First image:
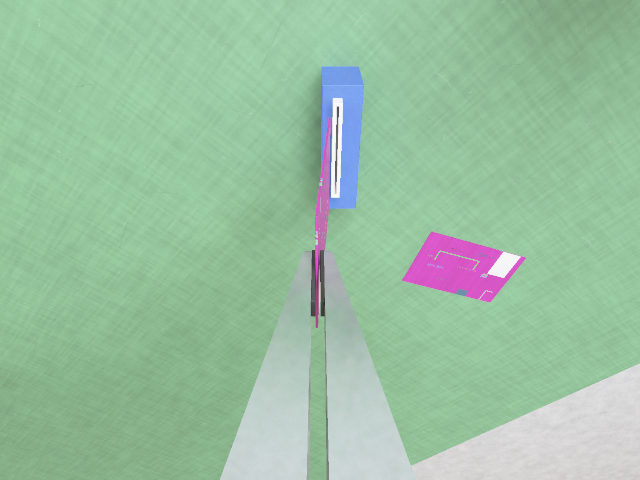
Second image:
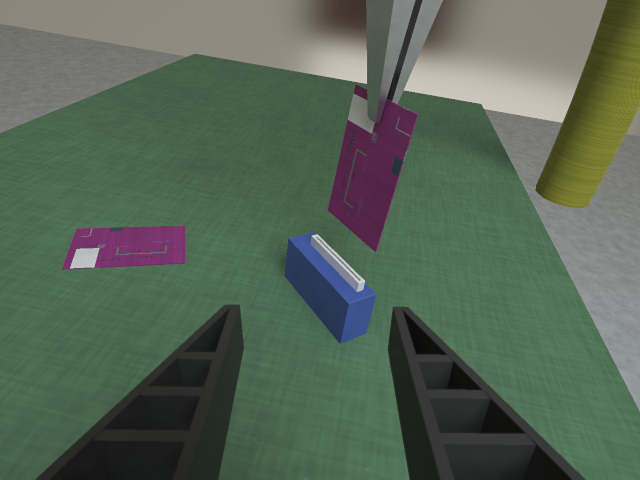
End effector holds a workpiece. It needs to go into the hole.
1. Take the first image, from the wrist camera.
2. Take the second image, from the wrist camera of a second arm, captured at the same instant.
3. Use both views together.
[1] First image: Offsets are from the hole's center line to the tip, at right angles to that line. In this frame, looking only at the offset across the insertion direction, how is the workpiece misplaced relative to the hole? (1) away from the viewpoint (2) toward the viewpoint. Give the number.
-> 2
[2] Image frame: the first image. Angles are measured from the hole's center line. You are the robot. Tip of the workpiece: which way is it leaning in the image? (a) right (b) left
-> a
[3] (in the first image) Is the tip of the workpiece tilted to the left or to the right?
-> The tip is tilted to the right.
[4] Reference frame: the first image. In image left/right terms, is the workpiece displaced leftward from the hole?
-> Yes
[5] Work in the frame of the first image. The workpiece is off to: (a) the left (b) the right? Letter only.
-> a
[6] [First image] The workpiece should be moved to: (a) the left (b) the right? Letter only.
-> b
